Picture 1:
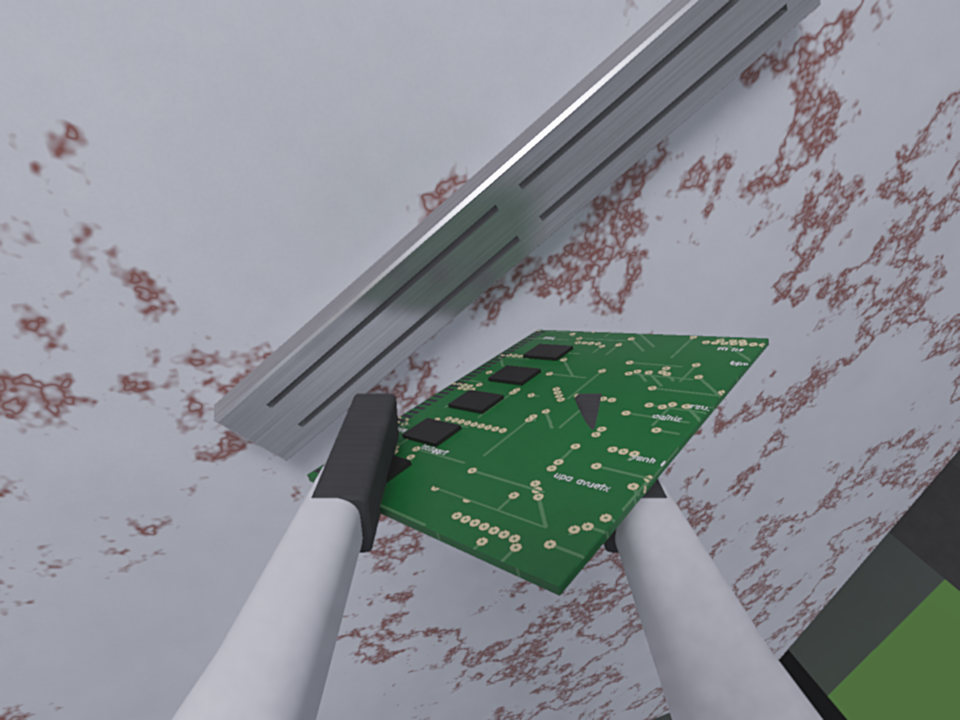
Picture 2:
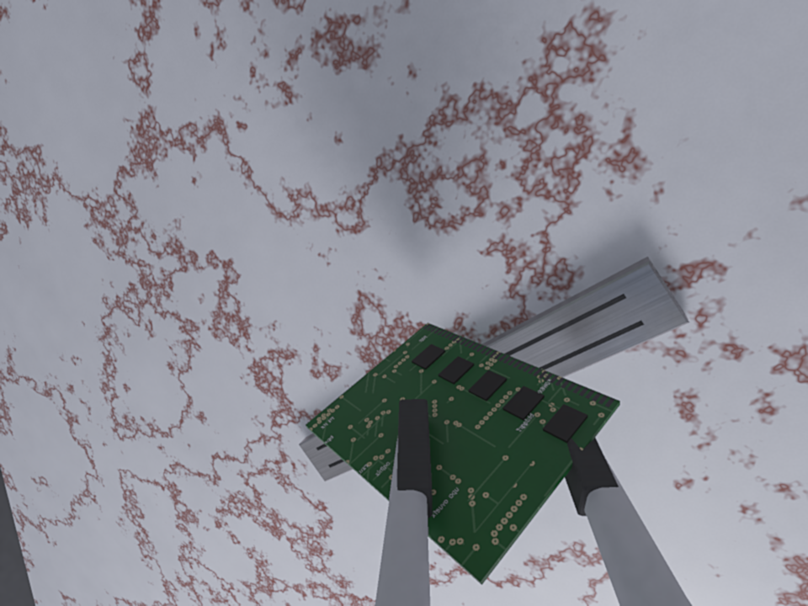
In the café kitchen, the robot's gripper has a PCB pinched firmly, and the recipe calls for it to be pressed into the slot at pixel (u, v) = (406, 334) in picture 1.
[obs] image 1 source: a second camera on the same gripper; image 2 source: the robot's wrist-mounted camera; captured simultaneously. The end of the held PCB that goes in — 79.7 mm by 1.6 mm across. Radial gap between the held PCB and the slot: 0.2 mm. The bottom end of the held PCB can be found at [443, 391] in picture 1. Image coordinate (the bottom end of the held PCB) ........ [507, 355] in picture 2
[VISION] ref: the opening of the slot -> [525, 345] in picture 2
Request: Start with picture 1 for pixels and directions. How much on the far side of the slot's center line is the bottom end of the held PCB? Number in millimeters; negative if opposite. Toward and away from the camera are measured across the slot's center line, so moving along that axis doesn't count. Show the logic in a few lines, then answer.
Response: Picture 1: leading end at [443, 391], slot at [406, 334]
Picture 2: leading end at [507, 355], slot at [525, 345]
Let g be the gap along the axis, d the offset away from picture 1's camera, and s the offset to the right in picture 1
s ≈ 1.6 mm
In picture 1 it looks 16.9 mm out along the axis: 0.57 g + 0.82 d - 0.01 s = 16.9
In picture 2 it looks 5.7 mm out along the axis: 0.41 g - 0.74 d + 0.52 s = 5.7
Solving: g = 21.8 mm, d = 5.5 mm
Answer: 5.5

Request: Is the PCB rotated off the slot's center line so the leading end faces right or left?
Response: left

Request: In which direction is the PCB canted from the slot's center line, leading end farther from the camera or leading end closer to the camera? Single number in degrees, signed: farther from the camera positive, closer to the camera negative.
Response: 13

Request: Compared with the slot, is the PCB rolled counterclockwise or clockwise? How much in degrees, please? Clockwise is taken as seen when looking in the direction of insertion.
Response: clockwise, 32°

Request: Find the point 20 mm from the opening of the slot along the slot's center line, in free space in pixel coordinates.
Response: [427, 375]

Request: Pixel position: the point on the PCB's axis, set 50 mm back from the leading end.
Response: [622, 421]

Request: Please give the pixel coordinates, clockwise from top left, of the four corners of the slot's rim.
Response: [301, 421], [512, 239], [516, 243], [306, 424]

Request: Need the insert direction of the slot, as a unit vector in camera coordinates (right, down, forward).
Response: [-0.36, -0.55, 0.76]

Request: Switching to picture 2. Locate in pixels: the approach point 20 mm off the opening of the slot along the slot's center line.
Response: [517, 367]

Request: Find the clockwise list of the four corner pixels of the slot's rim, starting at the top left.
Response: [447, 381], [619, 295], [622, 300], [449, 385]

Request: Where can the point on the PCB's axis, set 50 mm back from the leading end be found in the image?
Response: [406, 455]

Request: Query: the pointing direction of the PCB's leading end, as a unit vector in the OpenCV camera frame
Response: [0.71, -0.55, 0.44]

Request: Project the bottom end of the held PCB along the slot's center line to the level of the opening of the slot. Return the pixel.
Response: [517, 333]

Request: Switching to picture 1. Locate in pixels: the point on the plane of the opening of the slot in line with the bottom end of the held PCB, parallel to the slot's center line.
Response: [419, 346]

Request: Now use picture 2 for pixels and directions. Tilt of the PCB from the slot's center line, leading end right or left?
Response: right

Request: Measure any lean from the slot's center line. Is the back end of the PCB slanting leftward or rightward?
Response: It slants leftward.
